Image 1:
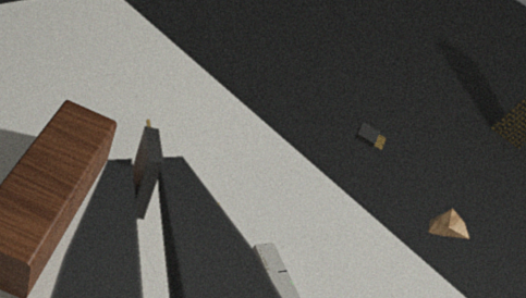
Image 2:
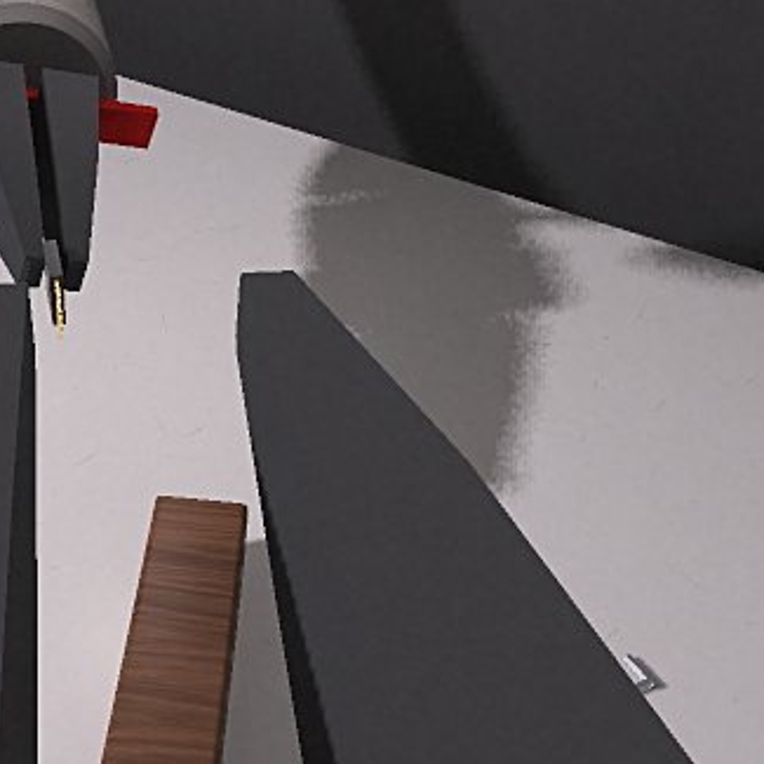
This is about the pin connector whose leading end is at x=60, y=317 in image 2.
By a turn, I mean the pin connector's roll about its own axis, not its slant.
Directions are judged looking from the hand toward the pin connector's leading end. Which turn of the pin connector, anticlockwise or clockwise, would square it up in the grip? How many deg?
15 degrees anticlockwise
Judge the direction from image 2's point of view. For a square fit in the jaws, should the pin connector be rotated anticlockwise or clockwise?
clockwise
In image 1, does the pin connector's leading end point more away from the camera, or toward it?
away
